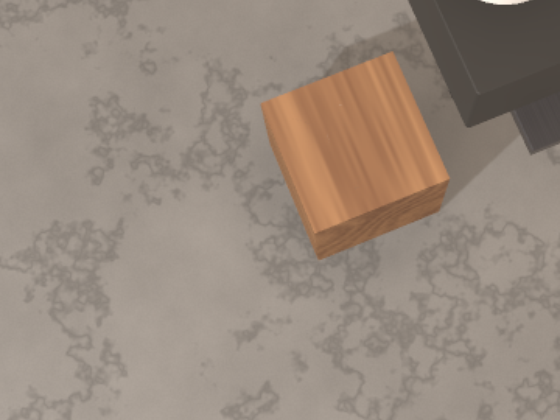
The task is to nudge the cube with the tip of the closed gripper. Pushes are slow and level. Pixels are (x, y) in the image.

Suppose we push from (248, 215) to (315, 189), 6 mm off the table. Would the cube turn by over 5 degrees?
No.
